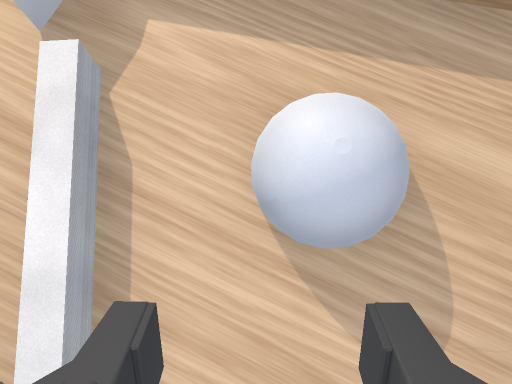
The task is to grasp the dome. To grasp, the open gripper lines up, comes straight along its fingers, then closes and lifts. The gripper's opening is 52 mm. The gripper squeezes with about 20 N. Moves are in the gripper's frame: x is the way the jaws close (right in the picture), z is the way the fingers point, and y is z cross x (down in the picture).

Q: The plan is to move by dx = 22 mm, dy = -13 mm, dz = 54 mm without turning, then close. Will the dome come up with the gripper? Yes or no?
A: No

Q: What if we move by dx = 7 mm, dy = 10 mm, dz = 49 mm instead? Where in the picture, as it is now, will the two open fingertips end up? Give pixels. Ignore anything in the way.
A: (211, 264) and (347, 264)

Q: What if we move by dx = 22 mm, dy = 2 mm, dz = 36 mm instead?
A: (248, 265) and (399, 265)

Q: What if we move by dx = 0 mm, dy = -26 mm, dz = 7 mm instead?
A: (157, 234) and (365, 234)

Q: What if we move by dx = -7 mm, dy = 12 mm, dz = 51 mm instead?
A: (177, 265) and (310, 266)
